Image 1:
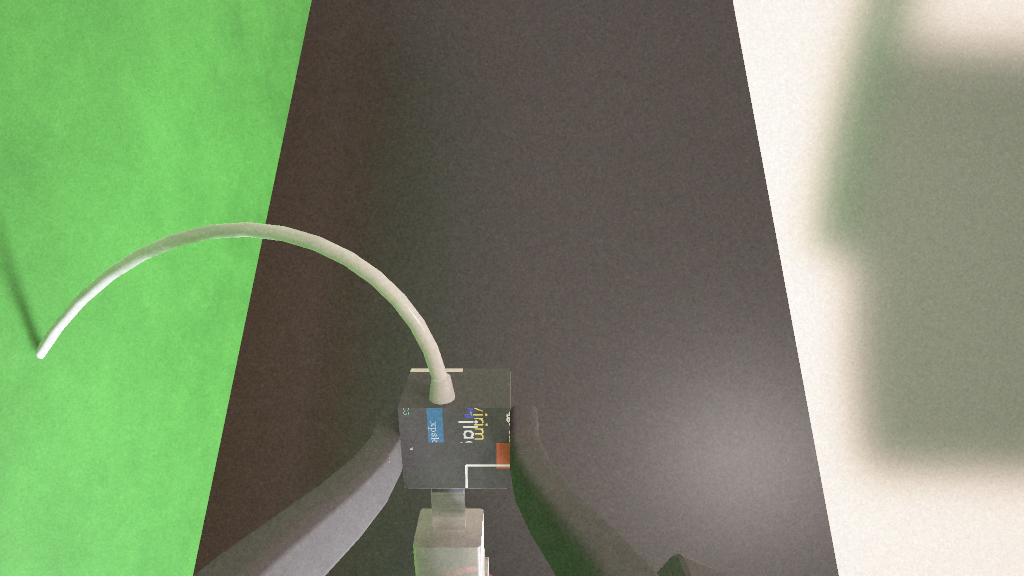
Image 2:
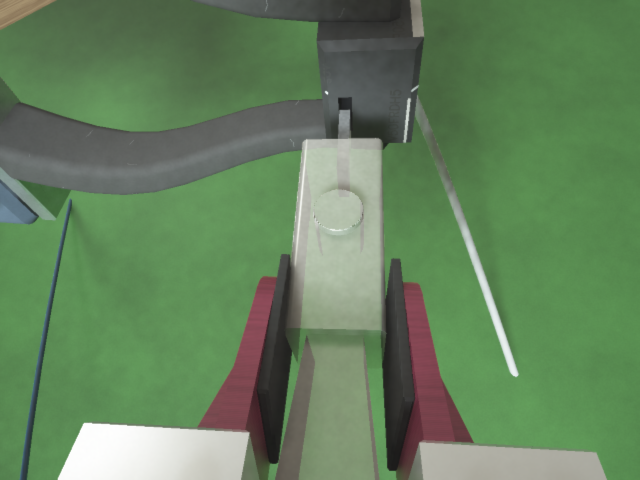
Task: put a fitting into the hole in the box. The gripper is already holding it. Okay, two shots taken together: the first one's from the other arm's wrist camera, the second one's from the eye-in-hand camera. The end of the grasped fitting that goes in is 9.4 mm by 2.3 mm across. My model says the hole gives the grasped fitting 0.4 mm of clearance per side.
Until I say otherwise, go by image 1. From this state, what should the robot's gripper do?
It's lined up and straight, so guide it straight in.
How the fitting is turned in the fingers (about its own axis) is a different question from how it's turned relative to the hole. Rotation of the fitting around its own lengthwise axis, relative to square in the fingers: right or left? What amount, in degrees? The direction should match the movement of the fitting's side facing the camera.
left, 3.7°
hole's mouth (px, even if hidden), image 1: (446, 479)
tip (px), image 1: (447, 489)
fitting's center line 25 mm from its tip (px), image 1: (451, 557)
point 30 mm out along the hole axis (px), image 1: (450, 561)
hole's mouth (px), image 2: (345, 115)
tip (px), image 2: (345, 125)
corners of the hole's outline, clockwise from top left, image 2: (337, 97), (351, 97), (352, 131), (340, 131)
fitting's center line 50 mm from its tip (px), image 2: (337, 341)
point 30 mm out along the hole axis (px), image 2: (341, 224)
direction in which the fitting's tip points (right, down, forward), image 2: [0.06, -0.85, 0.52]
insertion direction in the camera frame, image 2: [0.06, -0.85, 0.52]
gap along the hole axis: 3.5 mm
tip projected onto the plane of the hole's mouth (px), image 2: (345, 114)
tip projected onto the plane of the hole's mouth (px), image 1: (447, 479)
